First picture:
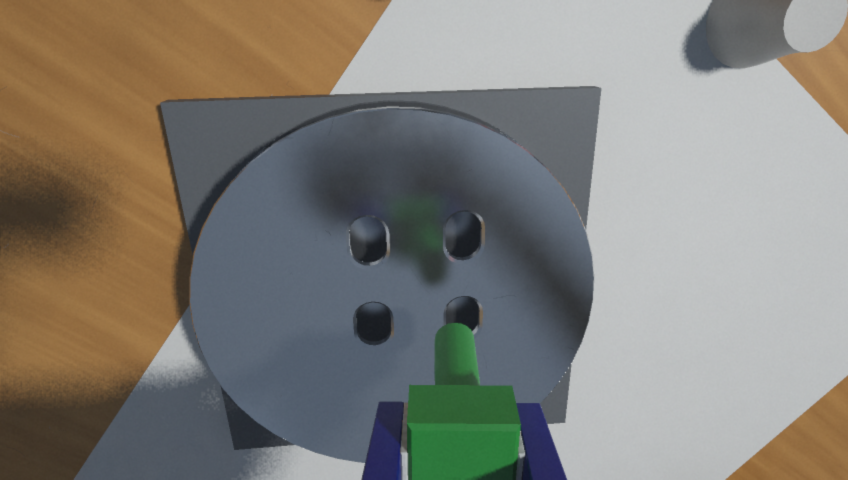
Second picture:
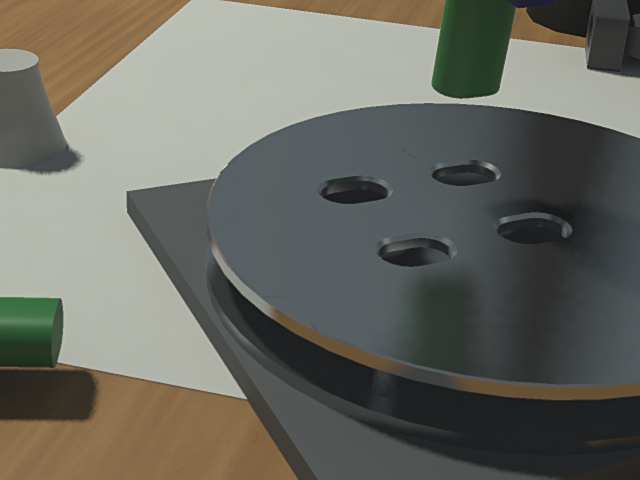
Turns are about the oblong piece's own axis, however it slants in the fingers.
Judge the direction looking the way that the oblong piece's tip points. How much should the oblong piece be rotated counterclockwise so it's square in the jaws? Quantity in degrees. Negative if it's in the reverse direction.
0
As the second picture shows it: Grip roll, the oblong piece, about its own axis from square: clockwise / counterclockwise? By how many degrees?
0 degrees
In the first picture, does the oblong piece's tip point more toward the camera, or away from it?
Away
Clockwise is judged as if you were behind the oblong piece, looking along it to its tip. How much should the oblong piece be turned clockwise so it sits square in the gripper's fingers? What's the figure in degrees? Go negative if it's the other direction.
0
